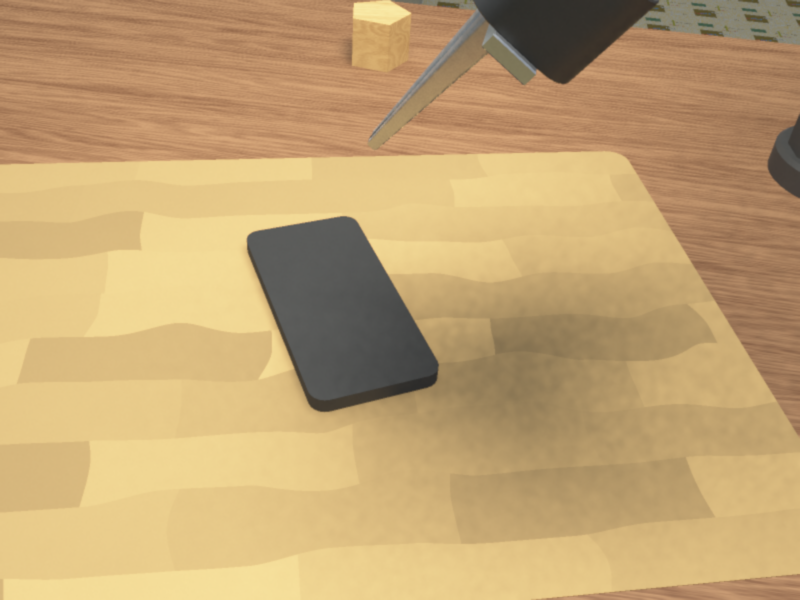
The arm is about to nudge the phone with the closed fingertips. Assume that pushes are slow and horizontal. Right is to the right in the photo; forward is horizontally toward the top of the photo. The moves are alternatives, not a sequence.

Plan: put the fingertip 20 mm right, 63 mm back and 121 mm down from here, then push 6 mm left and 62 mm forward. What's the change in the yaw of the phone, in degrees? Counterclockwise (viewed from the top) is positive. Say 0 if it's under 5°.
10

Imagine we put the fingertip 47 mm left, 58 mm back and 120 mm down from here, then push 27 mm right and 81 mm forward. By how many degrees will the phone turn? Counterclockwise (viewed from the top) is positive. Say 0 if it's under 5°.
16

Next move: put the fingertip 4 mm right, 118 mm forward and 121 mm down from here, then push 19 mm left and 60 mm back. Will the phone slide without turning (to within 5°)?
No

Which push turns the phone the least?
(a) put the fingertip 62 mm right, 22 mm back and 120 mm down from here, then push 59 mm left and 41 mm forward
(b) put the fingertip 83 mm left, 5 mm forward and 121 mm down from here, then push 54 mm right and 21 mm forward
(b)

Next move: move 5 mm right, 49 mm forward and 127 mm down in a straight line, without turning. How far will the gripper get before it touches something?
About 124 mm

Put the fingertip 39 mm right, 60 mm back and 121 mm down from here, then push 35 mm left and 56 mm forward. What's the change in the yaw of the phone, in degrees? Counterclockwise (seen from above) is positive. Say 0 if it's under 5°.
0

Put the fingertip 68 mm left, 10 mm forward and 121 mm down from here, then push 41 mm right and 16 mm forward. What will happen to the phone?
It slides along with almost no turn.

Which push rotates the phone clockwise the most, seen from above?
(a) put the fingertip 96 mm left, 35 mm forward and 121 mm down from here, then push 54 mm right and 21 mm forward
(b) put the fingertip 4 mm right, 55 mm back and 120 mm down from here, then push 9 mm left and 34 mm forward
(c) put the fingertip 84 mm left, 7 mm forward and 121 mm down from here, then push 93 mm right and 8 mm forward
(a)
